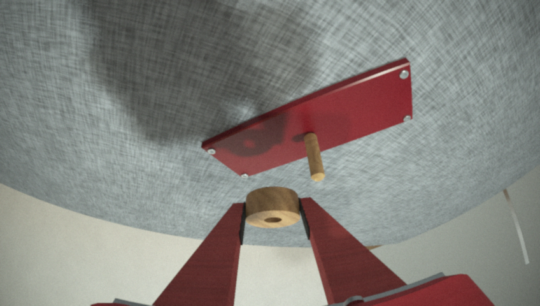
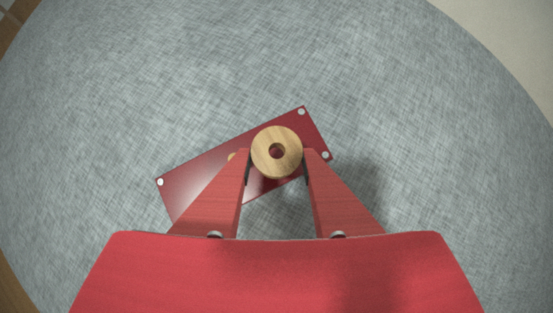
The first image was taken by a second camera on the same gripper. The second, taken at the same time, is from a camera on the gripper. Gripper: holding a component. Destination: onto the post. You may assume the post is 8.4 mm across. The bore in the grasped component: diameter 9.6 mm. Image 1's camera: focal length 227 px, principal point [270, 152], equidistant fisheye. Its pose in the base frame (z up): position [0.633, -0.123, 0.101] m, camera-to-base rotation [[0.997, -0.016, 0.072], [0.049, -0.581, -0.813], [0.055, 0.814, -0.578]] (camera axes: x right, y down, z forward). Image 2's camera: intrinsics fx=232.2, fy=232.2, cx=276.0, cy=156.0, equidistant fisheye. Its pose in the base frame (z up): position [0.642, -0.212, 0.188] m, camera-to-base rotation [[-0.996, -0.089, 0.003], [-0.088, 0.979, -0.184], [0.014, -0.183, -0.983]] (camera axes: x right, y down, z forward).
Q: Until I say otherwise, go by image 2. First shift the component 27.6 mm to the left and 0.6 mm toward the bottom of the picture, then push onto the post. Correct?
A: Yes. It's already straight, so go ahead.
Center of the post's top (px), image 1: [318, 179]
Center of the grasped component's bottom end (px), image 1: [272, 197]
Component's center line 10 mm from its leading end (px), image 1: [272, 214]
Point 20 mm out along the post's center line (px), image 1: [324, 211]
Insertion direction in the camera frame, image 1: [-0.05, -0.81, 0.58]
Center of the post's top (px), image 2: [233, 158]
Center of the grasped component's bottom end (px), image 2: [276, 155]
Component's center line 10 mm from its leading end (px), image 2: [276, 151]
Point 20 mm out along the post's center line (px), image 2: [227, 152]
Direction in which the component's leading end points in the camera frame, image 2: [-0.03, 0.18, 0.98]
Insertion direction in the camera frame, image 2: [-0.01, 0.18, 0.98]
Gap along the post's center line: 9.0 mm
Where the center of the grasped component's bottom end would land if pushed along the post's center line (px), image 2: [275, 157]
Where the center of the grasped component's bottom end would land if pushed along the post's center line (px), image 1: [271, 183]
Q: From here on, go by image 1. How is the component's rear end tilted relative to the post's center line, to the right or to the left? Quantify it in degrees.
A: Left, 1 degree
